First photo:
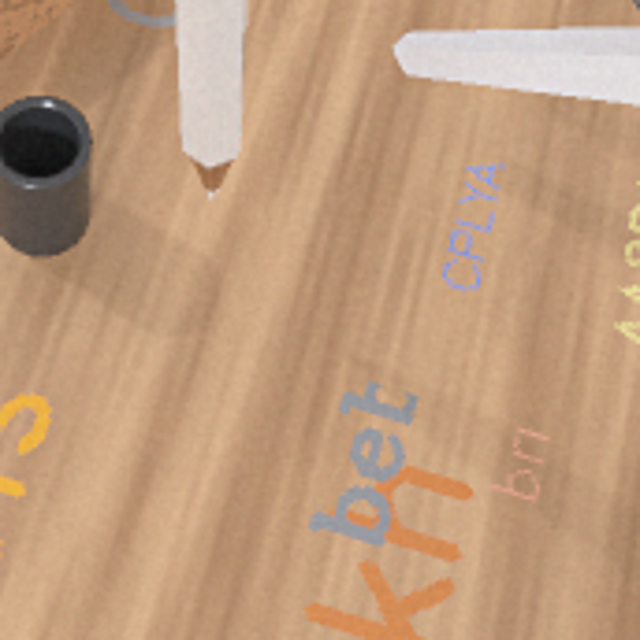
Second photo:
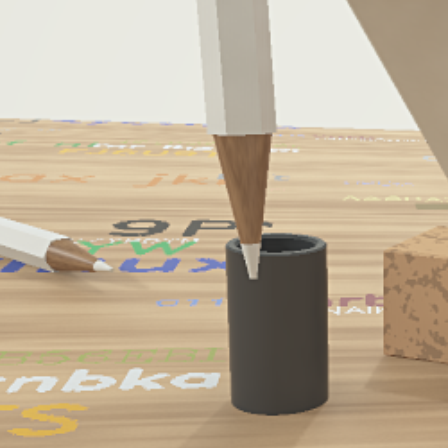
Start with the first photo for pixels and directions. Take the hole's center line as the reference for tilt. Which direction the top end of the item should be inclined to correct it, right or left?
It should be inclined to the right.
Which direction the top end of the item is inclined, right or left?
It is inclined to the left.
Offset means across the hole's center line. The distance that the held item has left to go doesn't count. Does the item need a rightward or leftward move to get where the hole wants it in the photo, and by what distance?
Leftward, 32.1 mm
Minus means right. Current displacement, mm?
-32.1 mm
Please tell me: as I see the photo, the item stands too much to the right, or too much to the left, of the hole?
Too much to the right
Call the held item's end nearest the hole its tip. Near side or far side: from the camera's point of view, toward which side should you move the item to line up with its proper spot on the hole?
Far side
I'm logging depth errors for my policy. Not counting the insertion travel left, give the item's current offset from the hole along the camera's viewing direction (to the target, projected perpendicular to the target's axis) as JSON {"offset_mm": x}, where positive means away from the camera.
{"offset_mm": -10.1}
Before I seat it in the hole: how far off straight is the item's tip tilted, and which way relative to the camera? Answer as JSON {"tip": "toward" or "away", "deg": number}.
{"tip": "away", "deg": 2}
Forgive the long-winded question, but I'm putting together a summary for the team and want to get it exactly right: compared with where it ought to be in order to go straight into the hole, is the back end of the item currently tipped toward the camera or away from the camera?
Toward
